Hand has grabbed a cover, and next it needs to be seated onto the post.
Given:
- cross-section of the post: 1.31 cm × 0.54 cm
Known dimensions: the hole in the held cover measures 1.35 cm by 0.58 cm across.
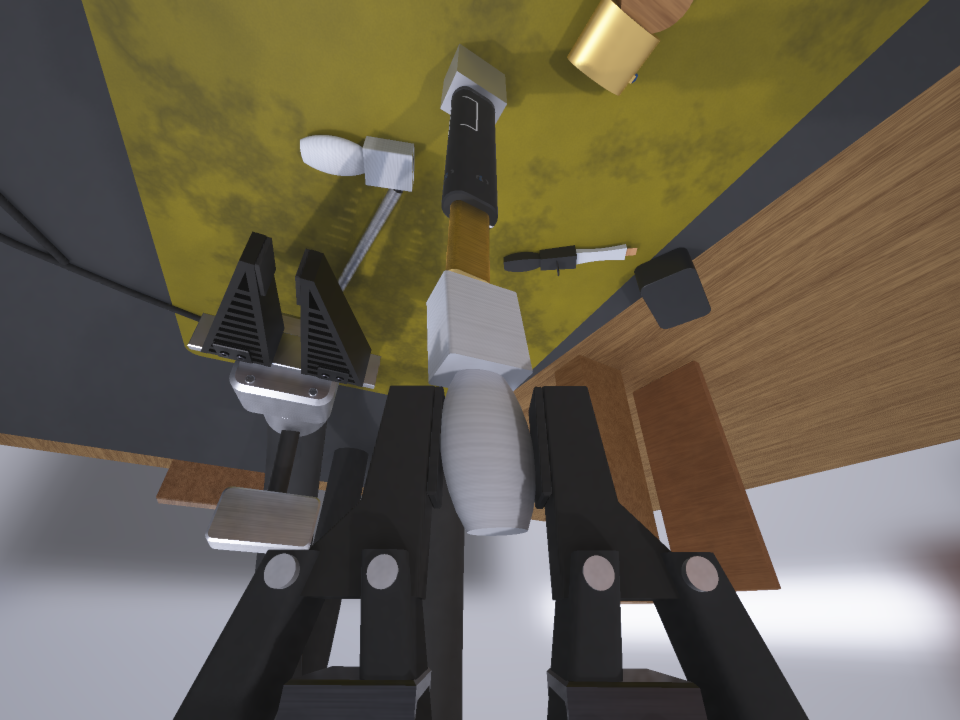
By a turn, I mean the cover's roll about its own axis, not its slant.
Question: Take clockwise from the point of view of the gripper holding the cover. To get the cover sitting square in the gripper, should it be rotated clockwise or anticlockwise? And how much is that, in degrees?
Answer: 28° anticlockwise

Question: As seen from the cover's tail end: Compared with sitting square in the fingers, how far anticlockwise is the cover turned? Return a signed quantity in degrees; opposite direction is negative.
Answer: -28

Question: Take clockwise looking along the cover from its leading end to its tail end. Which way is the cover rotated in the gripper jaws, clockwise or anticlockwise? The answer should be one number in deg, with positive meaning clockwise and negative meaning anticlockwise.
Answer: -28

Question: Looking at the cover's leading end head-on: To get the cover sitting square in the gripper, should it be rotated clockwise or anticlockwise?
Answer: Clockwise
